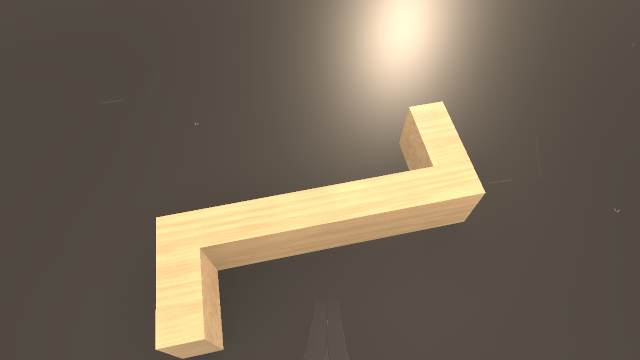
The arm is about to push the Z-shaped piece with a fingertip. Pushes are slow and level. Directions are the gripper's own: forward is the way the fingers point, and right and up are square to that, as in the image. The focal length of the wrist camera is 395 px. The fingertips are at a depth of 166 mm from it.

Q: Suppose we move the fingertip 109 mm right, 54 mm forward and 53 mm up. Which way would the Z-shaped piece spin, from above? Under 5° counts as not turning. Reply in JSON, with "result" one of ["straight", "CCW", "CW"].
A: {"result": "straight"}
